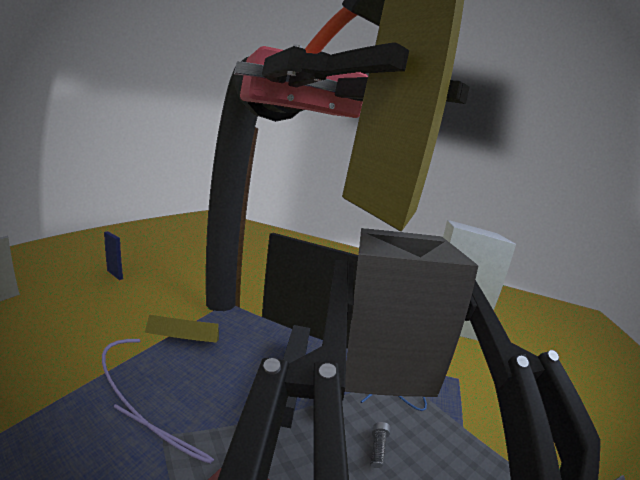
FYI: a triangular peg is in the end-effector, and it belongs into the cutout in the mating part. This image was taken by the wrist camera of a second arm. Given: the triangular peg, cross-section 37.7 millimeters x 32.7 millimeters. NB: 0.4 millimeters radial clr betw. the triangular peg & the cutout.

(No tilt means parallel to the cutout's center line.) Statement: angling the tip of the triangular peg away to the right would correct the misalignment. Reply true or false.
true
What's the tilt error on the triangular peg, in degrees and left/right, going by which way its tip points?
9.9° left
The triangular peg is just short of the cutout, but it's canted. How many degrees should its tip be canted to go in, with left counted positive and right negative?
-9.9°
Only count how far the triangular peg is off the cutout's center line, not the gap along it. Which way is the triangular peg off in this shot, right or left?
It's off to the left.
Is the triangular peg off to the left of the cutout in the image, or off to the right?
It's off to the left.
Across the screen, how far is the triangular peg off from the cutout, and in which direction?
12 mm to the left
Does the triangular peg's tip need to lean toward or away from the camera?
It needs to lean toward the camera.
